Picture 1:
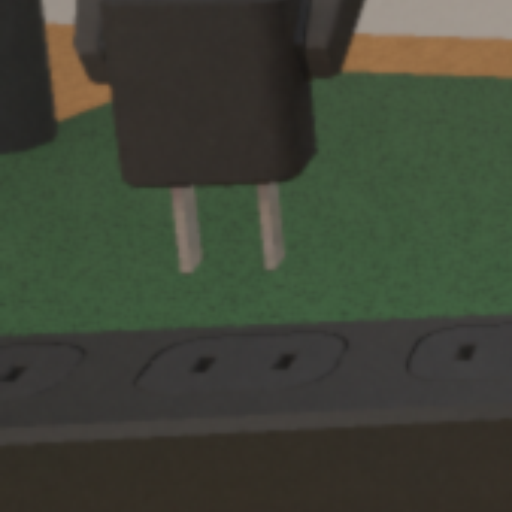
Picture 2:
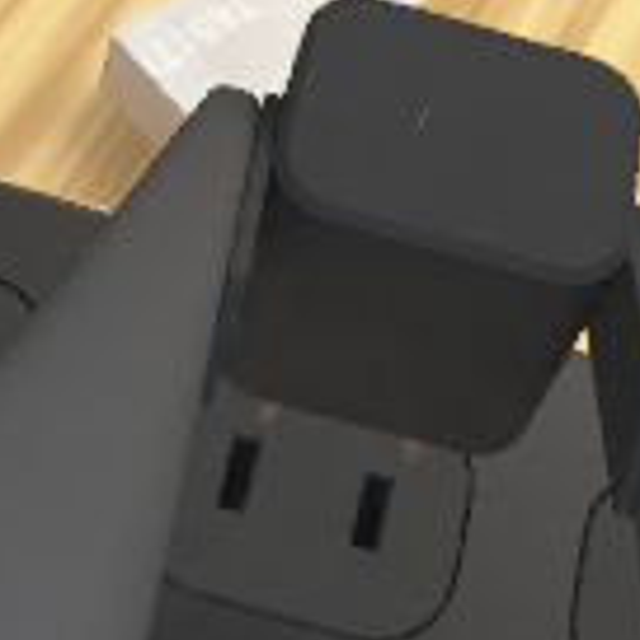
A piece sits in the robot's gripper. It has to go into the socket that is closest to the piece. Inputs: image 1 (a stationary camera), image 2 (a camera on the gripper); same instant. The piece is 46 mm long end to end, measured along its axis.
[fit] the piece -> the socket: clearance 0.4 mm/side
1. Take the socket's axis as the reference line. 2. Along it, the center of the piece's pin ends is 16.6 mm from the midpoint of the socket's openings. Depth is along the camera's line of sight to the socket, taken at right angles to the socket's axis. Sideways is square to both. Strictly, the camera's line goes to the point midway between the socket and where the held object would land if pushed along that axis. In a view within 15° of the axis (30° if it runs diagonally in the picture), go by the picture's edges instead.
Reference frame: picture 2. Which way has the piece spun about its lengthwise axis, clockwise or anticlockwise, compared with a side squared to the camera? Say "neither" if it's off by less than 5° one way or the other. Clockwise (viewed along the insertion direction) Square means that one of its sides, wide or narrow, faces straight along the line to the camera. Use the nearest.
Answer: anticlockwise
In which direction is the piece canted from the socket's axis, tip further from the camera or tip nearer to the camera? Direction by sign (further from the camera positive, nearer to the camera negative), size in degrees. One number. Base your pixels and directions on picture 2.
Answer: 0
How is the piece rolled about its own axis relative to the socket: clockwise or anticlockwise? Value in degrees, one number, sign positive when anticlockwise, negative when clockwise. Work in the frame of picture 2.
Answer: 1
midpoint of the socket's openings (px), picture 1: (244, 361)
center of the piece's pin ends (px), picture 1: (234, 266)
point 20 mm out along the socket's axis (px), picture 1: (232, 246)
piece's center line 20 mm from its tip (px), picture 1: (220, 147)
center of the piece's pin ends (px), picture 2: (341, 410)
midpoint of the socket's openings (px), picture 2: (305, 491)
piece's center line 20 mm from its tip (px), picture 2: (391, 298)
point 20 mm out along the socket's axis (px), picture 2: (349, 392)
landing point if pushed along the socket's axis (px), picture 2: (305, 491)
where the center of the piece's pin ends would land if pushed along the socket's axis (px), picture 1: (244, 362)
